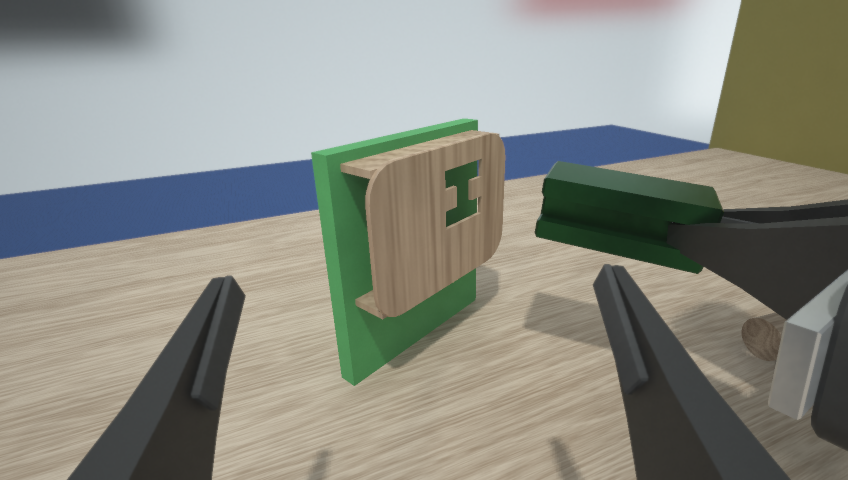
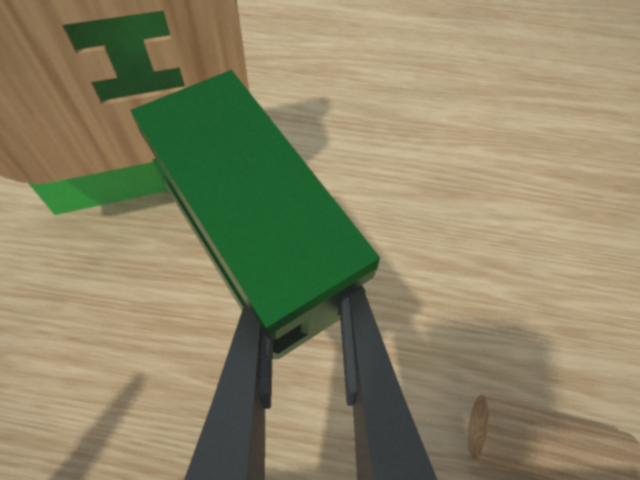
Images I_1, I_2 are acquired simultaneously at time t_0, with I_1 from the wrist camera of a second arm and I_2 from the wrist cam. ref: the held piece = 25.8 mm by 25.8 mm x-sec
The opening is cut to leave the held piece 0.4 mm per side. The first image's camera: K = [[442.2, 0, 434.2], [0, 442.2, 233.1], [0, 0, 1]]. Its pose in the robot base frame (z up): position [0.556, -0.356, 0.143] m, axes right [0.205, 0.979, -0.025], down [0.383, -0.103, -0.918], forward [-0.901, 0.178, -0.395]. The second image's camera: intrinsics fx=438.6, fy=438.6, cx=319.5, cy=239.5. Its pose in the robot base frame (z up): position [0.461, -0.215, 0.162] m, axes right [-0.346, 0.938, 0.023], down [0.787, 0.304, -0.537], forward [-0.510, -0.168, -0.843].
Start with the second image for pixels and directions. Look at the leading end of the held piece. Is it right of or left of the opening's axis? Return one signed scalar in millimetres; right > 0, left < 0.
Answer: 13
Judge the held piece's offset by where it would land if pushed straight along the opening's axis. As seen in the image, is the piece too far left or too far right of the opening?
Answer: Too far right
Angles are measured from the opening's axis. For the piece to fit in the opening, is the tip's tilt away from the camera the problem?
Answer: No
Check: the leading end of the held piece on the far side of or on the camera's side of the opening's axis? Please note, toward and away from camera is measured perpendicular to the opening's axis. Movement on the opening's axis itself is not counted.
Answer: Camera's side
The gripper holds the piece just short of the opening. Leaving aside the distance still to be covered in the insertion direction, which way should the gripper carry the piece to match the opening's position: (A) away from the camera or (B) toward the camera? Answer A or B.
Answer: A
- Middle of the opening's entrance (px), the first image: (464, 193)
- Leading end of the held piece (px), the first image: (544, 197)
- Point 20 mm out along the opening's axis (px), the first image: (502, 202)
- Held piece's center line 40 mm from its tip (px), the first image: (646, 217)
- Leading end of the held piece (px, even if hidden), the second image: (191, 123)
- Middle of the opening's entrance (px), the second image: (130, 60)
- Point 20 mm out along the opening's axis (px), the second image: (136, 105)
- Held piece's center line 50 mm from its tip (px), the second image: (294, 272)
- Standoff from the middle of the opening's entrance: 33 mm
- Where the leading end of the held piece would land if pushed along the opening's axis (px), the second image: (175, 50)
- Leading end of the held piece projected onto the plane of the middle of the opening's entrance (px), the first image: (481, 184)
